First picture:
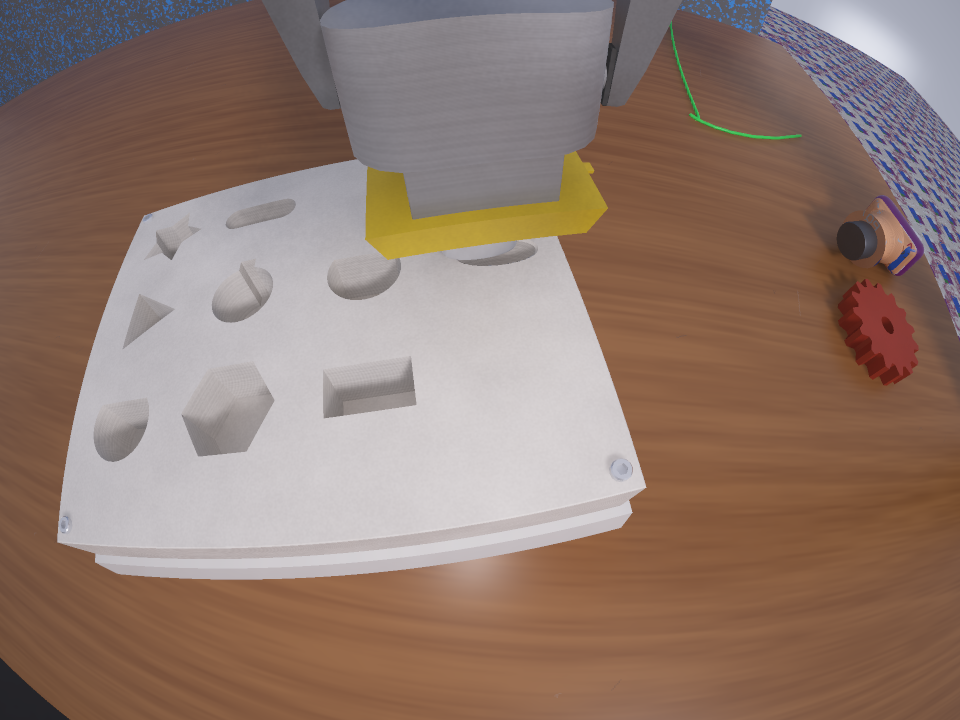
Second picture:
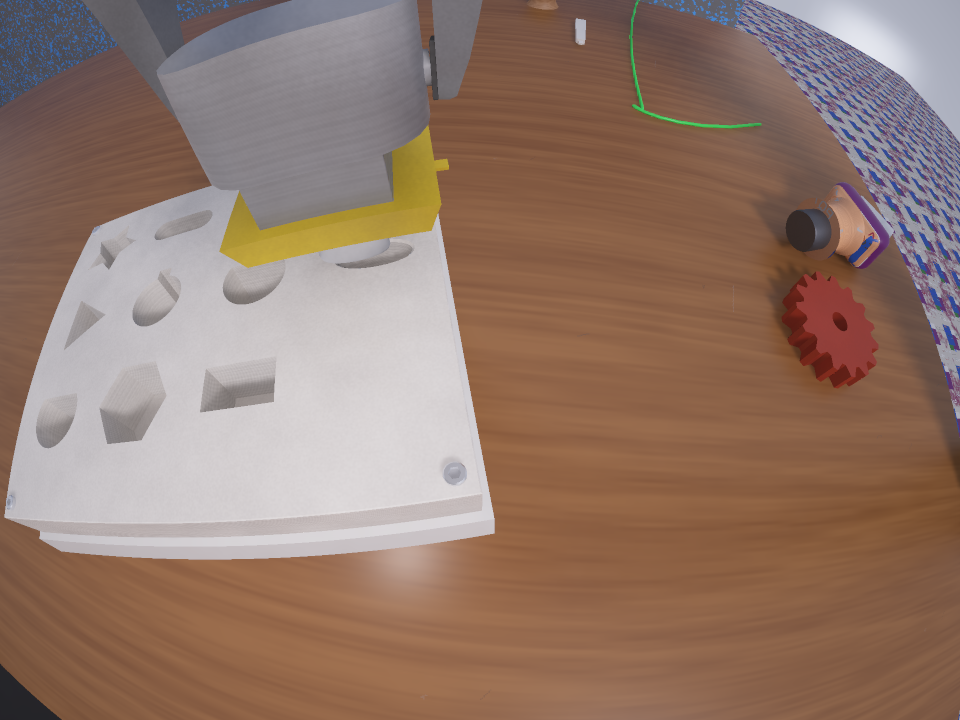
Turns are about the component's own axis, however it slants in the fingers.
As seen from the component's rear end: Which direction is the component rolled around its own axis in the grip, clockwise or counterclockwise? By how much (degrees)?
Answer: counterclockwise, 8 degrees
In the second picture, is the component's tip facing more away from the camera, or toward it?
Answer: away
